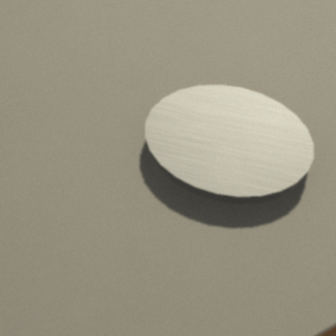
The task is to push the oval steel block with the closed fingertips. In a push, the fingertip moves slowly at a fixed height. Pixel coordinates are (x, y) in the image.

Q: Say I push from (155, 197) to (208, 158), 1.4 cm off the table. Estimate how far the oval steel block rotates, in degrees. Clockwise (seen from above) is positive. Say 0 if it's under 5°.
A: 0

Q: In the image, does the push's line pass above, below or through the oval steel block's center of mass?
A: Through it

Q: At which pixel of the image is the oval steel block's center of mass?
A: (228, 144)

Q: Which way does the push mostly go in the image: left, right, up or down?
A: right
